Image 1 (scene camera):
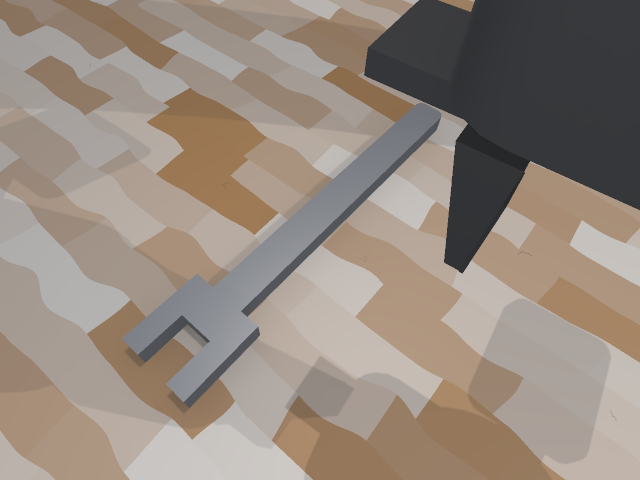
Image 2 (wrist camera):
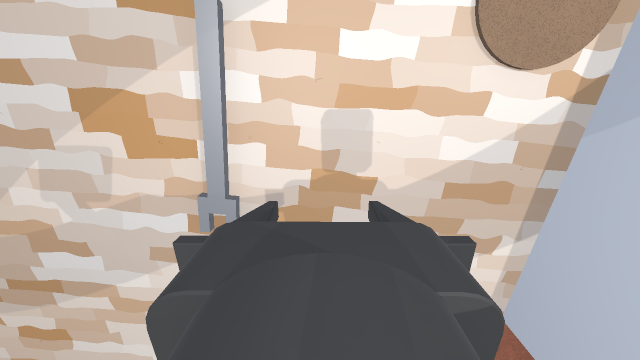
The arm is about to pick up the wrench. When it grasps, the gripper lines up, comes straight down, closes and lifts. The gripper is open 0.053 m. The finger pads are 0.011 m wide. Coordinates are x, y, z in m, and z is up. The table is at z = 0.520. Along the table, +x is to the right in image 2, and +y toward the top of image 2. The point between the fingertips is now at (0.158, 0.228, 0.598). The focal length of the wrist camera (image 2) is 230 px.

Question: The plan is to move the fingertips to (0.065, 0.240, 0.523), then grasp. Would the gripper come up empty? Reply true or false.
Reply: false

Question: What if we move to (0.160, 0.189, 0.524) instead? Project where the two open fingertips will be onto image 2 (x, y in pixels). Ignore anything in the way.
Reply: (296, 210) and (352, 210)

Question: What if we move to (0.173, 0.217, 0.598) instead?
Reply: (303, 225) and (391, 225)

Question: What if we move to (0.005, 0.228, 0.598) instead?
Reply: (22, 207) and (109, 207)

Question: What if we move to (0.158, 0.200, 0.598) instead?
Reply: (280, 248) and (365, 249)
